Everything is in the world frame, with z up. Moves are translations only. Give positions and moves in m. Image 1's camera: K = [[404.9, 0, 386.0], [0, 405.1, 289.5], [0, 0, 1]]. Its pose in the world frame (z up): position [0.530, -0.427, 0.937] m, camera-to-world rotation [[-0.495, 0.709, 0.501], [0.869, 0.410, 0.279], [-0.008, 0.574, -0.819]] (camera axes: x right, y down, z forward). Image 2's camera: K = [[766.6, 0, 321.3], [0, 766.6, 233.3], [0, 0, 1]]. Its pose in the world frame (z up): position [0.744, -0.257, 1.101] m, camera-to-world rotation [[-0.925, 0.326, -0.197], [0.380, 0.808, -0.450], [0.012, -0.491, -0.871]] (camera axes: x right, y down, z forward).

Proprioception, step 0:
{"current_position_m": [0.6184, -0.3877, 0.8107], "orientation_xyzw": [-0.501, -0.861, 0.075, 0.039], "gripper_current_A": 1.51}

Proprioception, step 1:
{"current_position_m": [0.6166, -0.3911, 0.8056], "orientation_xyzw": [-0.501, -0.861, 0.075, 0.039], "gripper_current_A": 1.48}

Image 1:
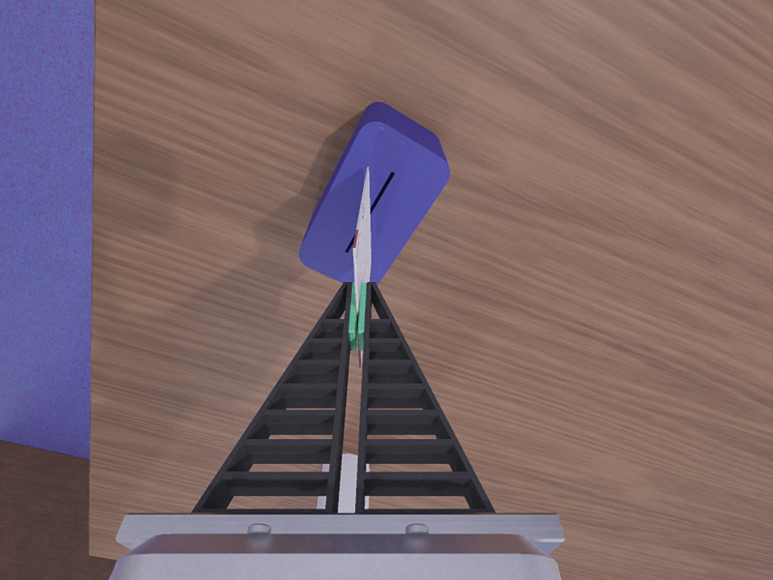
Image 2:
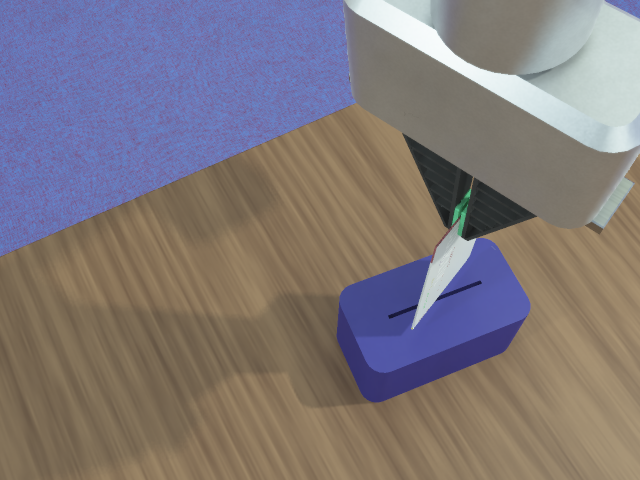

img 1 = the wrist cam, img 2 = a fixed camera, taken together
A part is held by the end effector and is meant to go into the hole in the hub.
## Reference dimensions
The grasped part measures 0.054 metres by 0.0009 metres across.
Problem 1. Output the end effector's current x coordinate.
0.6166
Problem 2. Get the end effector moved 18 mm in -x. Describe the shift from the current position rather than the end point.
[-0.0180, 0.0000, 0.0000]
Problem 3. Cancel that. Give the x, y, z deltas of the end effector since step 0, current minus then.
[-0.0018, -0.0034, -0.0051]
